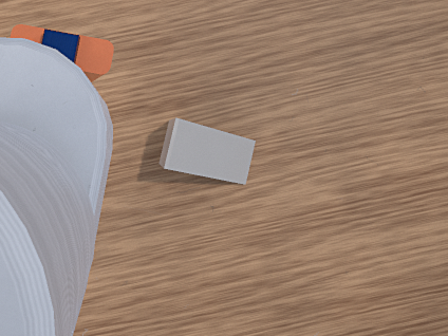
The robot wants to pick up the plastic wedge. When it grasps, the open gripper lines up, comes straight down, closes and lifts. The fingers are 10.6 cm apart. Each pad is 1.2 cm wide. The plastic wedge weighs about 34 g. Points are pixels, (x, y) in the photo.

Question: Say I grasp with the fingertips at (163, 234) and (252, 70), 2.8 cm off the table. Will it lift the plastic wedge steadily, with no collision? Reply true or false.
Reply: false
